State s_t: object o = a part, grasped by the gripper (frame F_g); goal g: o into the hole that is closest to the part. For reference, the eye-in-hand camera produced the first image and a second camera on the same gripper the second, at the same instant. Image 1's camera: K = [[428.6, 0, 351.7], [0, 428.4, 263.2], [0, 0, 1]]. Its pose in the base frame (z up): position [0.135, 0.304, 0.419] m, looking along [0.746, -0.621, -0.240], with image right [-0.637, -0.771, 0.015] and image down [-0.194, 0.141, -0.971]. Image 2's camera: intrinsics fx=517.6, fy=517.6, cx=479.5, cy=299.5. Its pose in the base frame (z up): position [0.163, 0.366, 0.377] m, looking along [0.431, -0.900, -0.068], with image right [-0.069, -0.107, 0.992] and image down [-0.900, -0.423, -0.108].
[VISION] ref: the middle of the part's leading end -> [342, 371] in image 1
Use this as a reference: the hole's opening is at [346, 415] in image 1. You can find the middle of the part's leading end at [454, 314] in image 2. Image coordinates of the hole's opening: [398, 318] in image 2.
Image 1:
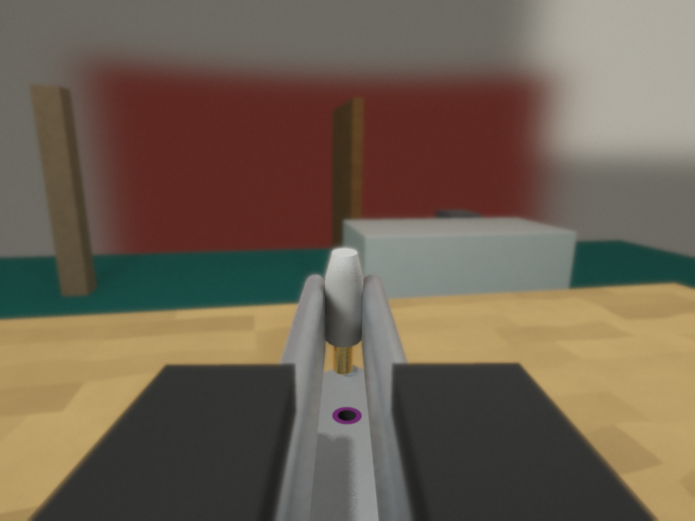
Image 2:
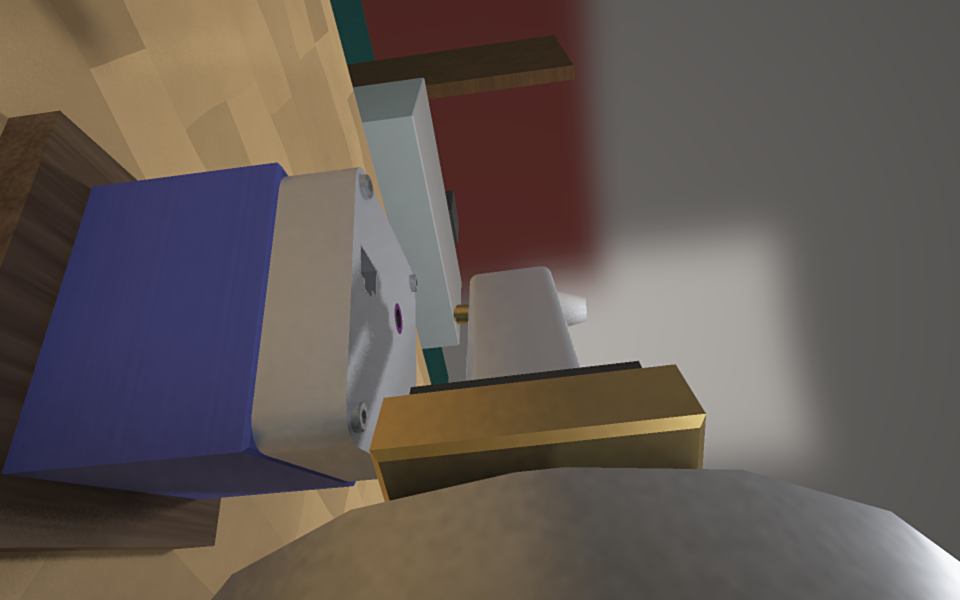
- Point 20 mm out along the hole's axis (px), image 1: [347, 354]
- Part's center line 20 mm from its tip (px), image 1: [343, 308]
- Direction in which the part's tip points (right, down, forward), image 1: [-0.02, 0.93, 0.37]
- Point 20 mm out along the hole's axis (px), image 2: [466, 311]
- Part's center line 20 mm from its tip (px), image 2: [526, 311]
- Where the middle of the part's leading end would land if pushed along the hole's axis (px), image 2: [395, 321]
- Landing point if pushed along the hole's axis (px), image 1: [342, 423]
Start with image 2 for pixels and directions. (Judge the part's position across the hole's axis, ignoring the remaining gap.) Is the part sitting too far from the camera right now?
No
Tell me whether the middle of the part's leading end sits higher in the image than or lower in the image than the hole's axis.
Lower
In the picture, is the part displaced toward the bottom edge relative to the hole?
Yes
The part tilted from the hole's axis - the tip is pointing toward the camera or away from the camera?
Away
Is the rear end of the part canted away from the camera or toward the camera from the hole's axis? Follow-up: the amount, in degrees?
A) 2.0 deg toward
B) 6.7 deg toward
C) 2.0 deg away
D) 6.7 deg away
B
